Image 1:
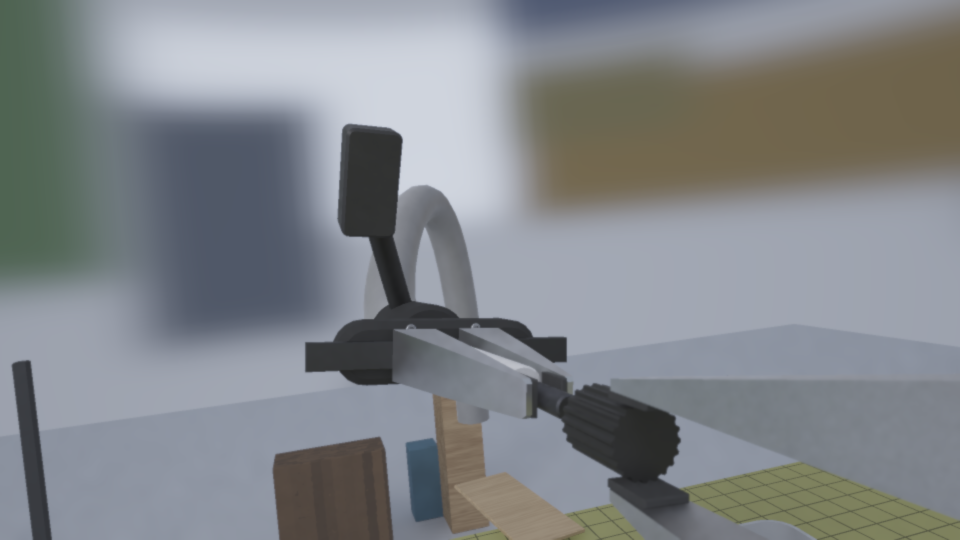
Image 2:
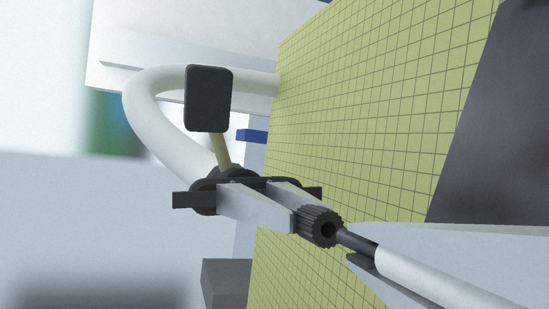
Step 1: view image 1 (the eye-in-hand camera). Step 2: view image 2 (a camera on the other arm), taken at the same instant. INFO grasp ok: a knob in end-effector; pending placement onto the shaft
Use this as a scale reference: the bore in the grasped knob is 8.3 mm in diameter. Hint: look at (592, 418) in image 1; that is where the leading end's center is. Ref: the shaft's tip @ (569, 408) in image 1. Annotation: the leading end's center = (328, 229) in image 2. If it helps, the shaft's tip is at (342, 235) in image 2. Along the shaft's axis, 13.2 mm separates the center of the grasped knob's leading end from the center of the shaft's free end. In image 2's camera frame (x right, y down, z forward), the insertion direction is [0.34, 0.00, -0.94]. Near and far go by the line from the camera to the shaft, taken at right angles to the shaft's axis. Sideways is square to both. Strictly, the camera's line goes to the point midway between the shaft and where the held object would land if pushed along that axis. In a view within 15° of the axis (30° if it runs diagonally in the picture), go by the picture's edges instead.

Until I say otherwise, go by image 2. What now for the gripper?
It's lined up and straight, so guide it straight on.
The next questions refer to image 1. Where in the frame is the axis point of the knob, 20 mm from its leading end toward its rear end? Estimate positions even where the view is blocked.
(637, 437)
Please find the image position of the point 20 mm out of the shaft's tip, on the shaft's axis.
(606, 424)
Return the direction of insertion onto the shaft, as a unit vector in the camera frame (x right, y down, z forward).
[-0.33, 0.01, 0.94]
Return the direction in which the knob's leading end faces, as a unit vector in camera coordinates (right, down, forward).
[-0.33, 0.01, 0.94]
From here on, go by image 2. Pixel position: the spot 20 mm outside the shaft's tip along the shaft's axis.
(321, 226)
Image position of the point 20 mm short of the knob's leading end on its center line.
(310, 222)
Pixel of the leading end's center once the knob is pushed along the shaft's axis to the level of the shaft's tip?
(342, 235)
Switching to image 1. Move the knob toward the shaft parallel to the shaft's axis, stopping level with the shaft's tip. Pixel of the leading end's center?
(569, 408)
